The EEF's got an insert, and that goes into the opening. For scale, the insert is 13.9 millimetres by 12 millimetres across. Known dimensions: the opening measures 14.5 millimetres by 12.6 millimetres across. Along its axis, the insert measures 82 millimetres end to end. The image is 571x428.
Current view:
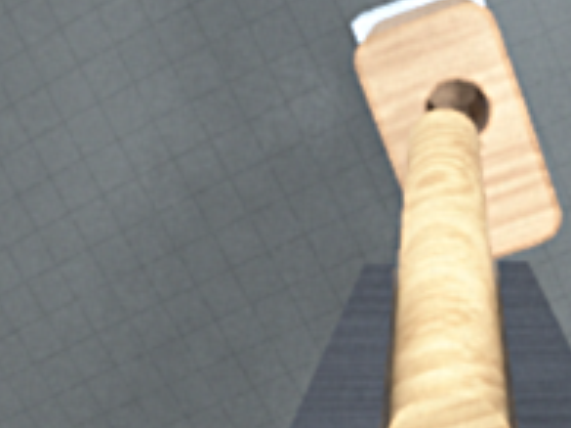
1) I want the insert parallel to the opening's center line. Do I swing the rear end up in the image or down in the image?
up
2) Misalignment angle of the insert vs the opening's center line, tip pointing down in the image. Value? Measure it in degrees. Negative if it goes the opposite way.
-9
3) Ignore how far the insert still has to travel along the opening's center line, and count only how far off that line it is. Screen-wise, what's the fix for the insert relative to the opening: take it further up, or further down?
Take it further up on the screen.
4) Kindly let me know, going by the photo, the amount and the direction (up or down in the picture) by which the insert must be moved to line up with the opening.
Up, 1.2 mm
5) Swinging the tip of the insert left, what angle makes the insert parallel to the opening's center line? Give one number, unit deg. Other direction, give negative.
1
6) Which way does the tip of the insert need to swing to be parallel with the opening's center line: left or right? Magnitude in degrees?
left, 1 degree
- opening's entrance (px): (458, 112)
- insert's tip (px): (443, 142)
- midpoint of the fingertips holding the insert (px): (446, 308)
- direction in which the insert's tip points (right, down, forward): [0.01, -0.51, 0.86]
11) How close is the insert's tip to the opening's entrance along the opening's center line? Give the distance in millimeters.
Unclear when looking along the axis: roughly 17 to 37 mm. A look from the side would settle it.
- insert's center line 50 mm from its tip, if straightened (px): (455, 220)
